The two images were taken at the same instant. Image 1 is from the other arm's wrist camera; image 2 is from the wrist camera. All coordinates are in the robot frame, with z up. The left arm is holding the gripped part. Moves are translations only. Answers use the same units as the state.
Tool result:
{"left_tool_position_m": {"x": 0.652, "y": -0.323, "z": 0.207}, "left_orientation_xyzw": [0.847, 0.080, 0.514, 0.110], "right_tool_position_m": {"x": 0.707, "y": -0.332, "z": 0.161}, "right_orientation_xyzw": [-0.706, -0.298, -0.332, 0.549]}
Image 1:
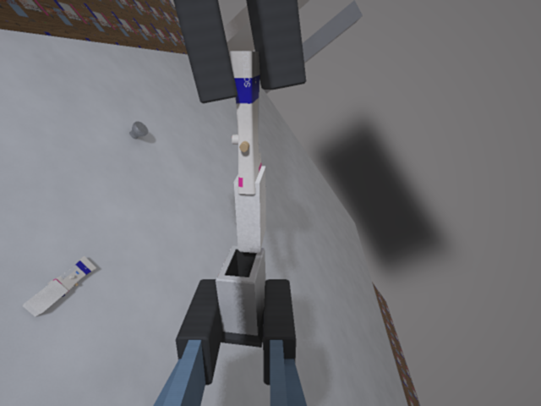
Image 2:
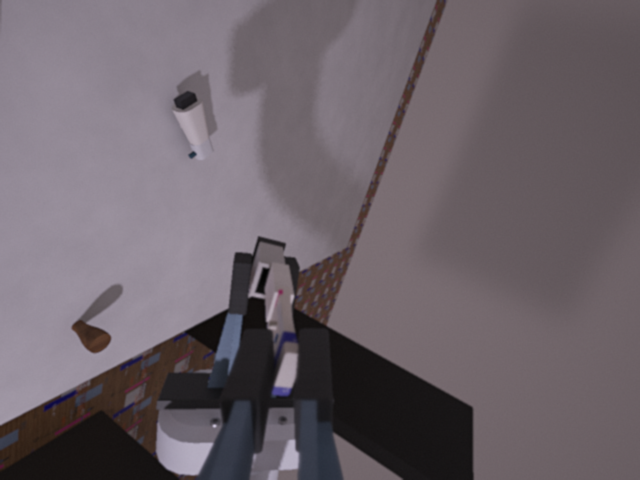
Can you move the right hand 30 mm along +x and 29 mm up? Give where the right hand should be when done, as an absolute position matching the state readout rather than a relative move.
{"x": 0.737, "y": -0.332, "z": 0.190}
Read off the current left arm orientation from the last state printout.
[0.847, 0.080, 0.514, 0.110]
